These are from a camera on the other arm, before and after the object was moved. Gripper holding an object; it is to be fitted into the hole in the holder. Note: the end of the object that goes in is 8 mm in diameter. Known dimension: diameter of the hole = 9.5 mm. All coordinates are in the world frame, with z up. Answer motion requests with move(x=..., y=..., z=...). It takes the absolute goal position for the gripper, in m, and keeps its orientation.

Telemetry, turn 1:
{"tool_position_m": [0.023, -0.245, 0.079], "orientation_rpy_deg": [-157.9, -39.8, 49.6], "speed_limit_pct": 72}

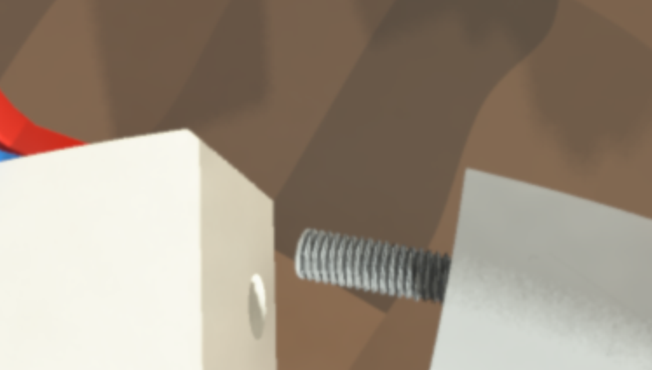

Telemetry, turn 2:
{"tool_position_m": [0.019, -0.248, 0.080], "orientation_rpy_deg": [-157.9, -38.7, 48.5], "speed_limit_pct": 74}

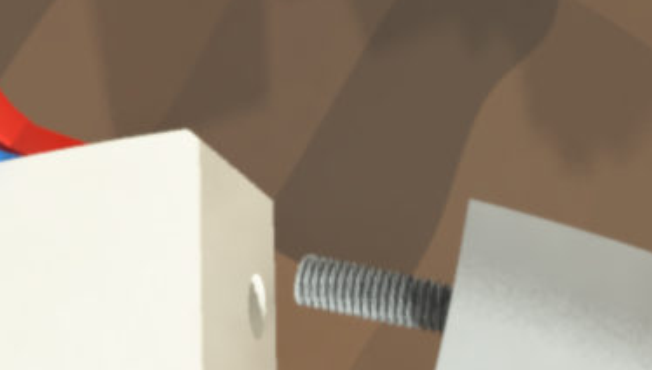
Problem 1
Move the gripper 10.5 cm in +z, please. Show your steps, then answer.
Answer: Now at [0.019, -0.248, 0.080]
Move by [0.000, 0.000, 0.105]
x: 0.019 + 0.000 = 0.019
y: -0.248 + 0.000 = -0.248
z: 0.080 + 0.105 = 0.185
So: move(x=0.019, y=-0.248, z=0.185)
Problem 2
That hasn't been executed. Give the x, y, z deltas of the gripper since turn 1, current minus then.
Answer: [-0.004, -0.003, 0.001]
